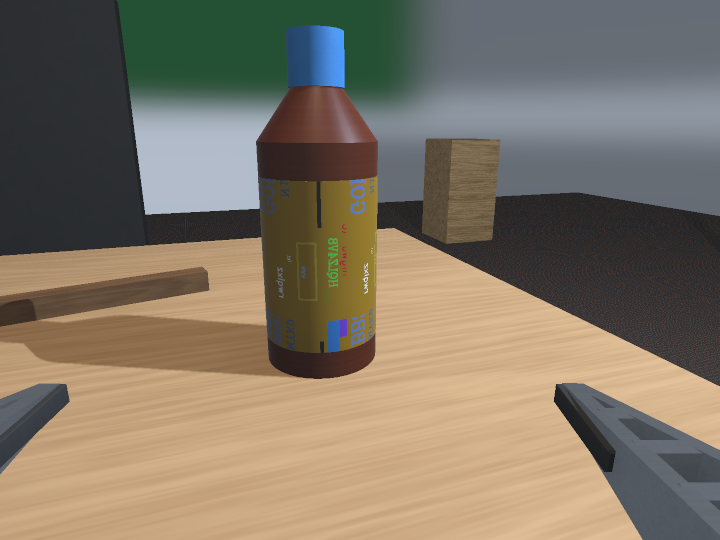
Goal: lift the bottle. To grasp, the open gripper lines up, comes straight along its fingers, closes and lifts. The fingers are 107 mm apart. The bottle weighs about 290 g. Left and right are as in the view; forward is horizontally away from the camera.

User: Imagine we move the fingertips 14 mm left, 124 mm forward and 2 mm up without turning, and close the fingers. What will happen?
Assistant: The fingers miss it, and close on air.

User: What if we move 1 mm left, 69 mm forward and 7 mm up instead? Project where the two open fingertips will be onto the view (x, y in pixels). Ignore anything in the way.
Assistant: (175, 271) and (476, 271)

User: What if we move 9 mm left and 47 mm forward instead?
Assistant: (129, 312) and (468, 312)

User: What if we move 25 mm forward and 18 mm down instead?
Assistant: (131, 400) and (512, 400)
